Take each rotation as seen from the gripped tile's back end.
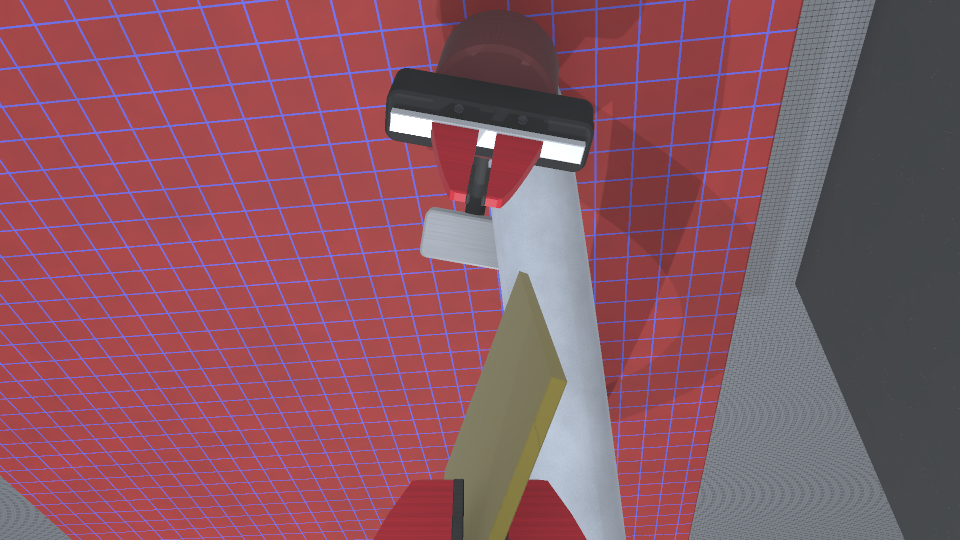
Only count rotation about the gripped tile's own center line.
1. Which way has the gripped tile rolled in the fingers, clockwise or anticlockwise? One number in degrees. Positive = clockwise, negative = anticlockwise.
20
